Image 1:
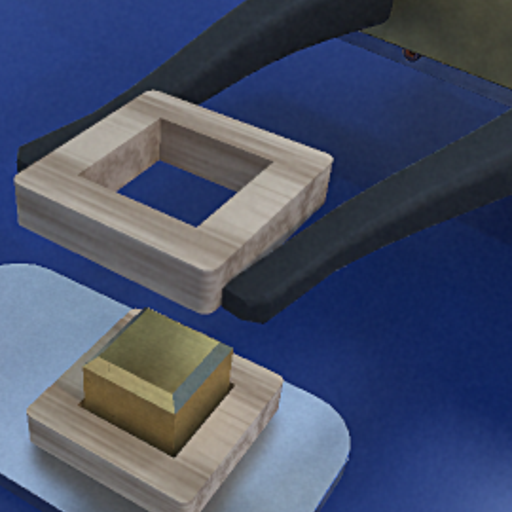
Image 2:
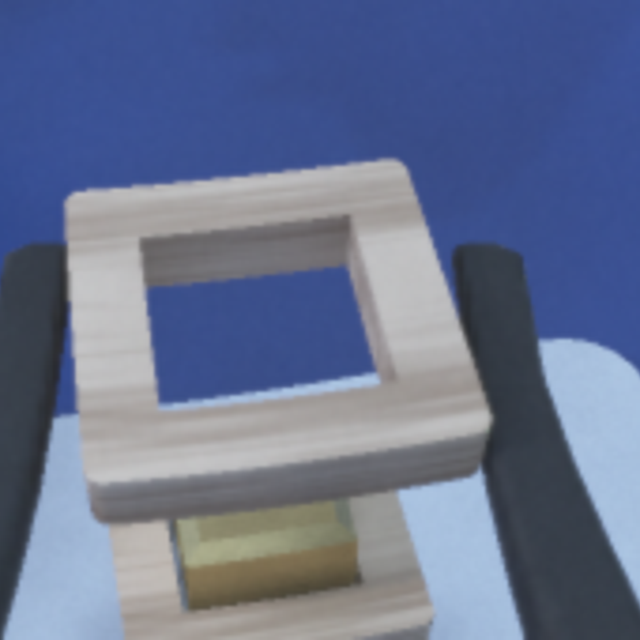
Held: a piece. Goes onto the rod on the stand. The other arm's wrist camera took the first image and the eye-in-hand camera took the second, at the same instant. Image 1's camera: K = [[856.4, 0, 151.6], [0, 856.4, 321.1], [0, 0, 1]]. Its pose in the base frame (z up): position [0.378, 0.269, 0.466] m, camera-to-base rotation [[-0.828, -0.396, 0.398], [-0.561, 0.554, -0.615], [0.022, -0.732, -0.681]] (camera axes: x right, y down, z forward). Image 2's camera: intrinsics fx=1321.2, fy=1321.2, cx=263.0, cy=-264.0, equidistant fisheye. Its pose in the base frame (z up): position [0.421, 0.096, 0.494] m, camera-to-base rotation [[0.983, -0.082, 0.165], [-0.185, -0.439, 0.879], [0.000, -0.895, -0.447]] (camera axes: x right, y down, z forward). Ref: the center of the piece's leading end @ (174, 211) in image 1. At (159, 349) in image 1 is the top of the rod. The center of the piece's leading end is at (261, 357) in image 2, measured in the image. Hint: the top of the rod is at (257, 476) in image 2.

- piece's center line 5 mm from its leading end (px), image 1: (176, 184)
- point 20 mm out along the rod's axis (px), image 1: (163, 261)
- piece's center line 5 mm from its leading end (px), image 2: (261, 327)
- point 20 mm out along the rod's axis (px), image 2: (256, 379)
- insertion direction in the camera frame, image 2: [0.00, 0.89, 0.45]
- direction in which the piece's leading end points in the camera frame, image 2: [0.00, 0.89, 0.45]
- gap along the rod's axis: 28.0 mm
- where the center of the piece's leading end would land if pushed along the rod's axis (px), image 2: (262, 497)
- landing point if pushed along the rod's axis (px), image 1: (168, 339)
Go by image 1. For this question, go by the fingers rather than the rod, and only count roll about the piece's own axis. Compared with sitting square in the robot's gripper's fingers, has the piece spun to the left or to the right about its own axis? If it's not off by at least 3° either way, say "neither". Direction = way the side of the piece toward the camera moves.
right
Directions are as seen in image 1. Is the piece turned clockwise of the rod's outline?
Yes.
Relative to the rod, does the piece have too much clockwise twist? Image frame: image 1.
Yes.
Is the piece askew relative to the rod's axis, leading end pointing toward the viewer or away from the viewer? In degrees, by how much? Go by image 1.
0°
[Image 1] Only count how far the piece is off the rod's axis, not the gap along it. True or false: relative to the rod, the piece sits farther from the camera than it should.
True
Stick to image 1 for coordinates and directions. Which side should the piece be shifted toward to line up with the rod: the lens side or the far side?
the lens side
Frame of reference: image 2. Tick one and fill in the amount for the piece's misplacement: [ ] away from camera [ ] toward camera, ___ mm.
Toward camera, 2.9 mm
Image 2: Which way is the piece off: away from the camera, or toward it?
toward
